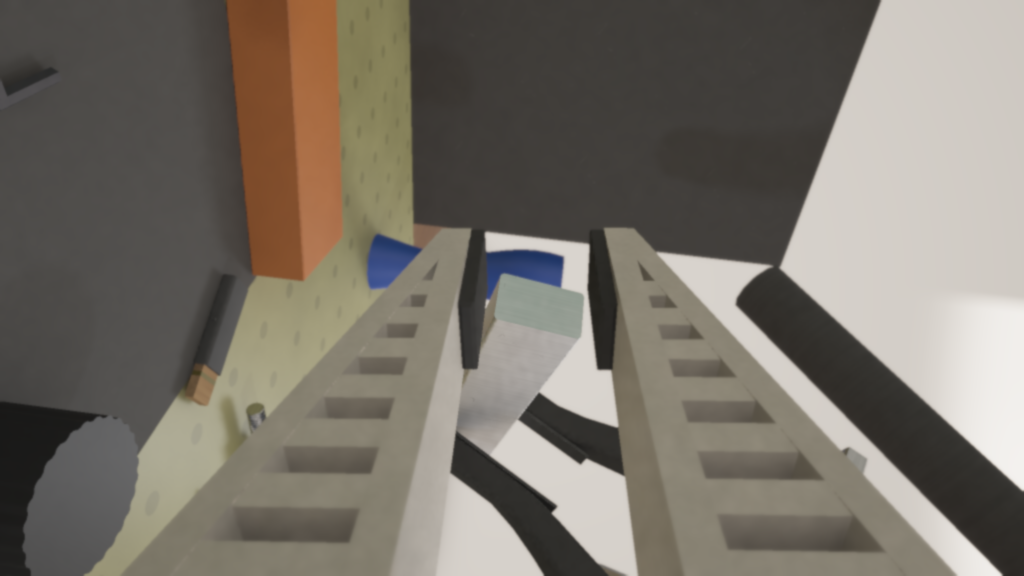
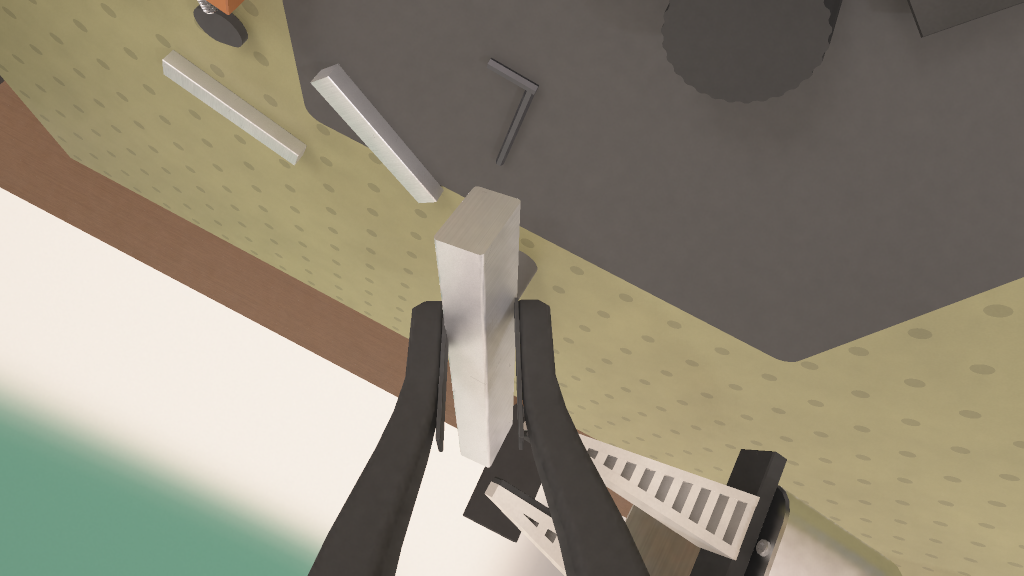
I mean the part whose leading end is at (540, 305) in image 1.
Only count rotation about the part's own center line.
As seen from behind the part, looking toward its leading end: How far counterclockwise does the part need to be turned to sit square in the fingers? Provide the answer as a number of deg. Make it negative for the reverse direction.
27
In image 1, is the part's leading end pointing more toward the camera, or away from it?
toward
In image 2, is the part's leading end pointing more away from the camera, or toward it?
away
